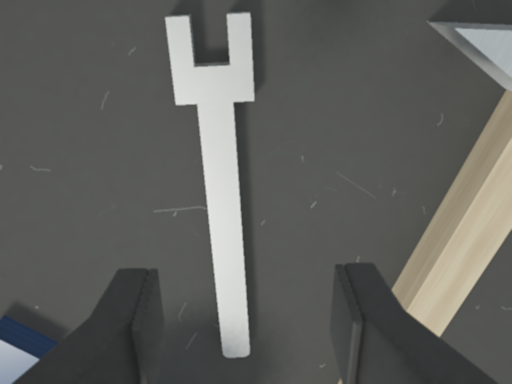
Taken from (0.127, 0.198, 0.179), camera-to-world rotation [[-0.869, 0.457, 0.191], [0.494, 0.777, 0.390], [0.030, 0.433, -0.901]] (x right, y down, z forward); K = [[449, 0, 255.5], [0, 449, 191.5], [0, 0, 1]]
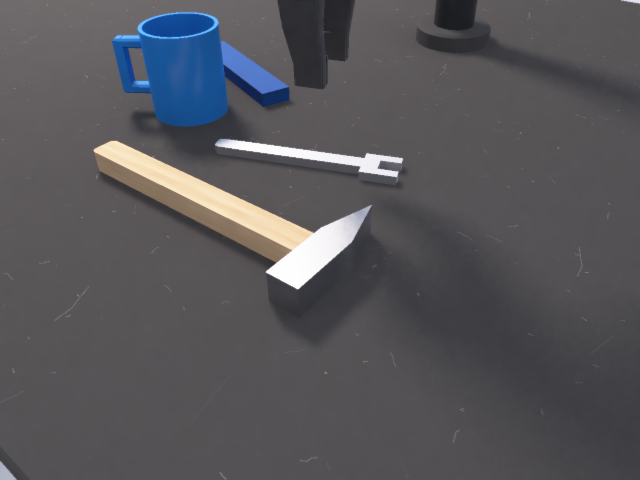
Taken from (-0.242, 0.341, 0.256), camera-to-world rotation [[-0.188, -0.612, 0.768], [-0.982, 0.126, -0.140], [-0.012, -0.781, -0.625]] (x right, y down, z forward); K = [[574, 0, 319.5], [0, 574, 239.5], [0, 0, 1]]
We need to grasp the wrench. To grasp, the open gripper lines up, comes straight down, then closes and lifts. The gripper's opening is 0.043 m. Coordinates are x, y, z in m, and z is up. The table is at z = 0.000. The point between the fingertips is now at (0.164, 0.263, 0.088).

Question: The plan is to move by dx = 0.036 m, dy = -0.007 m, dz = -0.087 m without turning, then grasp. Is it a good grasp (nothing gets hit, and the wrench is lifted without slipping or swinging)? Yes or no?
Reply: No

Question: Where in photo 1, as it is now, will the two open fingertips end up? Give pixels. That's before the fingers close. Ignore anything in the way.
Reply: (115, 196) and (214, 194)

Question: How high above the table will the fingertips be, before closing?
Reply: 0.001 m
